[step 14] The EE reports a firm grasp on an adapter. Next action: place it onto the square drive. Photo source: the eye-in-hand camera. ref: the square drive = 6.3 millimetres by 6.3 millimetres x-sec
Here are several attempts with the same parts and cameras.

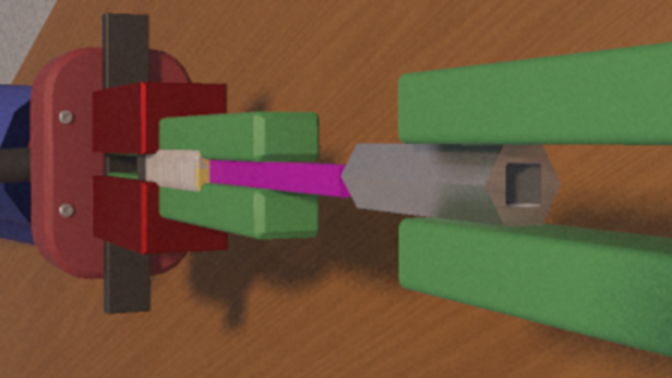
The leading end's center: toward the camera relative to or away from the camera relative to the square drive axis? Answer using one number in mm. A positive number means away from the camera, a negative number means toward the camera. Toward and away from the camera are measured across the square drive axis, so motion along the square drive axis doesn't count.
0.0
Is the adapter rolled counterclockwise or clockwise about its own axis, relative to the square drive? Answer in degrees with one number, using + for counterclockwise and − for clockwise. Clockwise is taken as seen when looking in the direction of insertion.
0

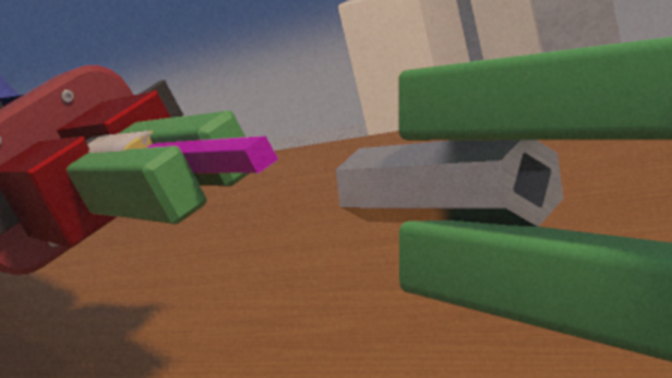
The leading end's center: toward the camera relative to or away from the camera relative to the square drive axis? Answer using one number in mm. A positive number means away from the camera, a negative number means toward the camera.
5.7
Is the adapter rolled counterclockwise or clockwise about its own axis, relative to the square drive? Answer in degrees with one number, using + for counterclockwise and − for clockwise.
34

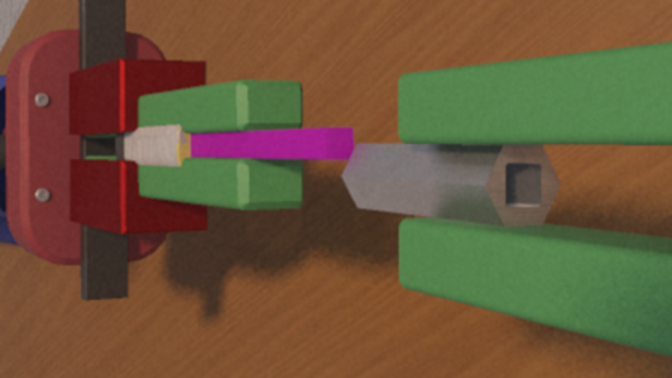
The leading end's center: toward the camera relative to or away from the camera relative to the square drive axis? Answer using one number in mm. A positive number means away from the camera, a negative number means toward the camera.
4.7
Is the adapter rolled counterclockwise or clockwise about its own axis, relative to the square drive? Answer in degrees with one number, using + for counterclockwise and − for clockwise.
0

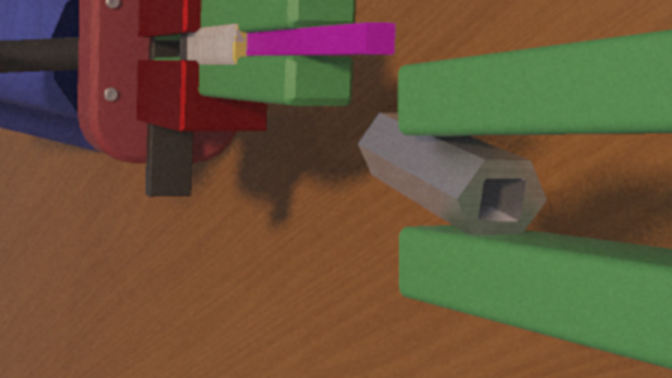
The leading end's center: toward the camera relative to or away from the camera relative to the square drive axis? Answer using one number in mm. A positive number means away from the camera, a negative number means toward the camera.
0.0
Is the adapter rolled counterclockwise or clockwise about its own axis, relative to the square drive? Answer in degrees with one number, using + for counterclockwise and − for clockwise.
0

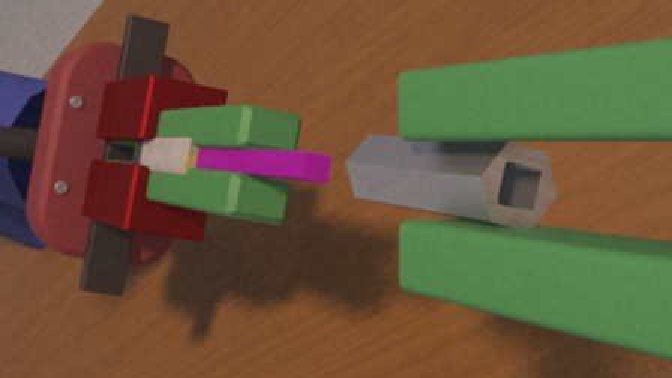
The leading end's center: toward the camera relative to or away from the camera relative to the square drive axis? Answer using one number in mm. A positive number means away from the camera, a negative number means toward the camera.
-3.9
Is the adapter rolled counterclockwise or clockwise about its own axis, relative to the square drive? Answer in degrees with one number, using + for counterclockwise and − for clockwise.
-2

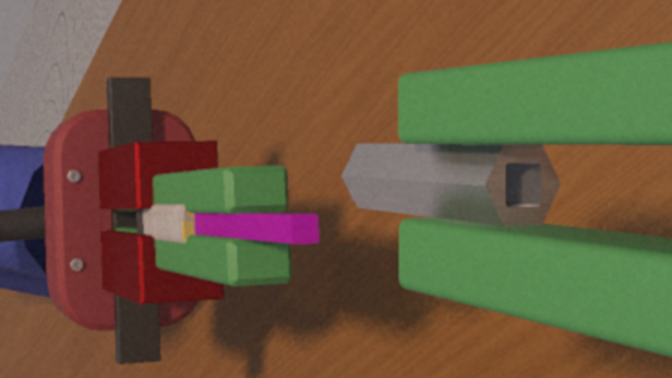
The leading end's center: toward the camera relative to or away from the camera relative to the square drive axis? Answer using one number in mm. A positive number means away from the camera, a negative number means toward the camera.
2.9
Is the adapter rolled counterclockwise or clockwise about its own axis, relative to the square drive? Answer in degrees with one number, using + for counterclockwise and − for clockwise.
0
